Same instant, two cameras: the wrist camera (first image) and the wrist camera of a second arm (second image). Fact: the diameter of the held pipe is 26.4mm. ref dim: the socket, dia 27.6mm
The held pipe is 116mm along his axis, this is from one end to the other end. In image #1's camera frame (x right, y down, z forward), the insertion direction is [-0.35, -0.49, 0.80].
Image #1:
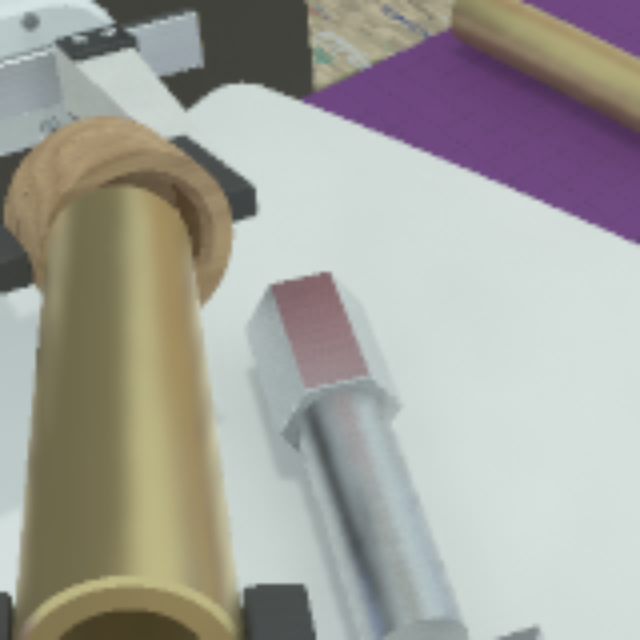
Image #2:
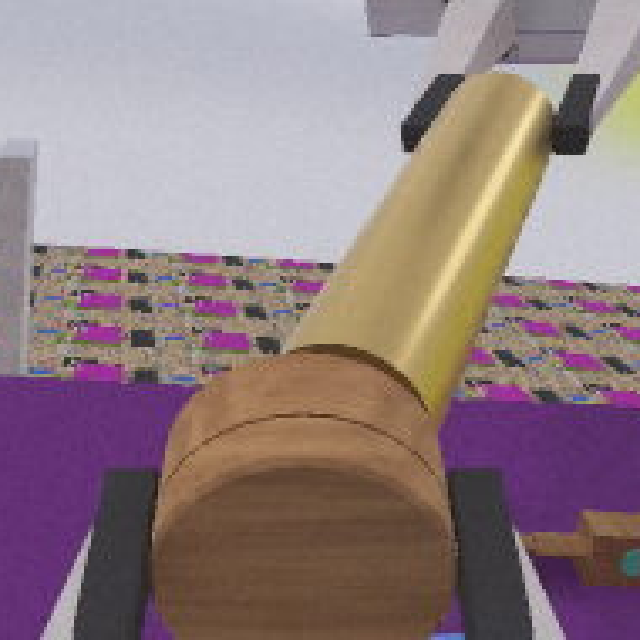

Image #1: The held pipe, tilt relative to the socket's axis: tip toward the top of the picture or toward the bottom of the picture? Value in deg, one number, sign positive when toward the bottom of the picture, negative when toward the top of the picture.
-1
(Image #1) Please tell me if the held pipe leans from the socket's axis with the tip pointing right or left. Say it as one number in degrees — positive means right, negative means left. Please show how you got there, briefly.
Tip at [118, 253]
50 mm back along its center line: [121, 385]
If it were straight, that would be at [232, 372]
The difference has a component of 104.9 px left
At about 6.24 px/mm, that's 104.9 / 6.24 = 16.8 mm
Its back end leans asin(16.8 / 50) = 20° that way, so its tip points right
Final answer: 20
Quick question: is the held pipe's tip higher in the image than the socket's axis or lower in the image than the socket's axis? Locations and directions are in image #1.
higher
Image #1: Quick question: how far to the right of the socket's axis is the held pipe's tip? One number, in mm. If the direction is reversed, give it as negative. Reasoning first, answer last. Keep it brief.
Tip at [118, 253], socket at [138, 249]
Gap along the axis ≈ 6.8 mm
Pushed straight in, it lands at [106, 240]
Its miss has a component of 32.7 px left
Scale that way ≈ 5.08 px/mm
Offset = 32.7 / 5.08 = 6.4 mm
Final answer: -6.4
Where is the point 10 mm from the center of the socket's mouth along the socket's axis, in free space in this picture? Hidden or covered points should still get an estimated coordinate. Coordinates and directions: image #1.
[158, 269]
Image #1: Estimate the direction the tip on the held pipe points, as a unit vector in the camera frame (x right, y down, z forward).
[-0.01, -0.54, 0.84]
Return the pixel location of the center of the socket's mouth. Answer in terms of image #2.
[303, 470]
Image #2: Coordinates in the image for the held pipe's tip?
[344, 421]
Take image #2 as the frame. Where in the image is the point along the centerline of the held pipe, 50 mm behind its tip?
[430, 260]
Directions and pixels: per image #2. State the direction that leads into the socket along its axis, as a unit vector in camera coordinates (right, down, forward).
[0.00, 0.51, -0.86]
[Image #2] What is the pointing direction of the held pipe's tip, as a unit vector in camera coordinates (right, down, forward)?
[-0.33, 0.52, -0.79]
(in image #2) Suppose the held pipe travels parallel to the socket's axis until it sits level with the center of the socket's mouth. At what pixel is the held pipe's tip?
[345, 449]
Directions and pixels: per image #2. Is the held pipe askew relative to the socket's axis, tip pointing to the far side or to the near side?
far side
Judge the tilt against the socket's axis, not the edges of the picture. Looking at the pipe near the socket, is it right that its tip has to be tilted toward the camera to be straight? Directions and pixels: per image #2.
Yes
